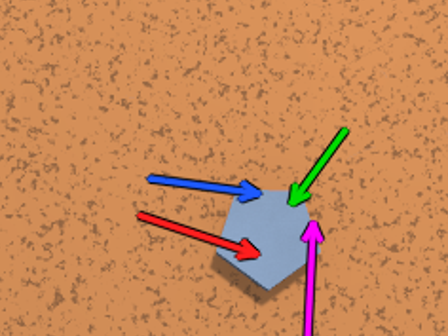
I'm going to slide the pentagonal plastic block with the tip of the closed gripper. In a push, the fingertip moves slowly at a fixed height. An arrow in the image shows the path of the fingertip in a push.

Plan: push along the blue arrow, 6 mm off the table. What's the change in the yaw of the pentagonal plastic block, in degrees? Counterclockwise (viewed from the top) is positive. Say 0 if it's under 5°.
-23
